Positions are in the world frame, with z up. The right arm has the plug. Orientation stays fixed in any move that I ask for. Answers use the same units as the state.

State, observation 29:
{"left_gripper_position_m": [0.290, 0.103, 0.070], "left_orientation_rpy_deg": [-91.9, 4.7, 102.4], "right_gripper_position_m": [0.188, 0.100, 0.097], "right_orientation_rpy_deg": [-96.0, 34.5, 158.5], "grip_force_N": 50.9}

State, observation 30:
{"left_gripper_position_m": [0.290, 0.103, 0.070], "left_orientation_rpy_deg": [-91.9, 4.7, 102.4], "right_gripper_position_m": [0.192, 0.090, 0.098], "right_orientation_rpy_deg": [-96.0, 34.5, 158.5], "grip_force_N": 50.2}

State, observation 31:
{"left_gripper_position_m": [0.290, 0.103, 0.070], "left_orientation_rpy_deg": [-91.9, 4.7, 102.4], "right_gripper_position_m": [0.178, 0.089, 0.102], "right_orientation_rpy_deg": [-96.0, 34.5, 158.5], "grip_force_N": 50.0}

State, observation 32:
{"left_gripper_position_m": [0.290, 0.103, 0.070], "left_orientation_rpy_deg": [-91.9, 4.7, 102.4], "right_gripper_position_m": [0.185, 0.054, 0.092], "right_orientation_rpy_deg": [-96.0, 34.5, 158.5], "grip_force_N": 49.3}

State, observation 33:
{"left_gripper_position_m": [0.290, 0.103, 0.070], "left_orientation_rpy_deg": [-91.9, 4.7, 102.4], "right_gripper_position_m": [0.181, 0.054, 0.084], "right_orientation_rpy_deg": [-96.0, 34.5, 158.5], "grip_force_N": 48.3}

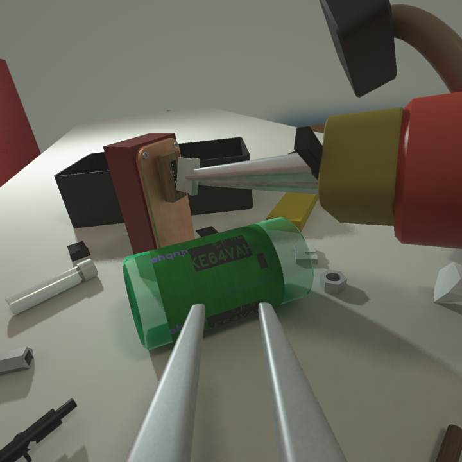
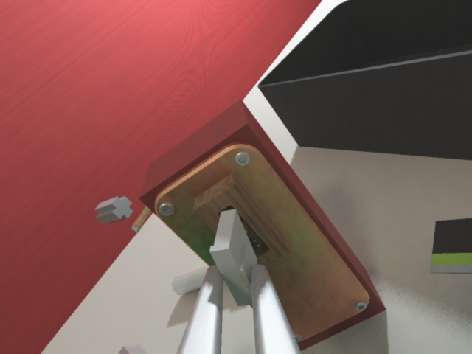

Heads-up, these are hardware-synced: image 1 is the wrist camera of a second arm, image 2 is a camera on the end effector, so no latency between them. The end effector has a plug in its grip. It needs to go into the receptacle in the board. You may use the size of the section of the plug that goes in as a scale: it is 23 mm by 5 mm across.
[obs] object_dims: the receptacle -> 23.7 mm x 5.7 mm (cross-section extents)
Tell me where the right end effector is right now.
[0.181, 0.054, 0.084]
